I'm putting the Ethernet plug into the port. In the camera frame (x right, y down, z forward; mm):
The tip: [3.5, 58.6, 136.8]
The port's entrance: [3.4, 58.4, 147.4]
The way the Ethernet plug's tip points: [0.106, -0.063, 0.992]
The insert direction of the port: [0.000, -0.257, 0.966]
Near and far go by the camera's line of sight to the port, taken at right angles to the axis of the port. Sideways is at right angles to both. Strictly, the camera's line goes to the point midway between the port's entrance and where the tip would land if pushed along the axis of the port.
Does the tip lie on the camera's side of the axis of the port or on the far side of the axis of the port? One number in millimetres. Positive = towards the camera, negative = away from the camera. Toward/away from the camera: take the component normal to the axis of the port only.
2.5
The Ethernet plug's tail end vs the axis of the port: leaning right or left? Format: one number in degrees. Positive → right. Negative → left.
-6
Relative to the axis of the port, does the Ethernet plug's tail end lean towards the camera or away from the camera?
Towards
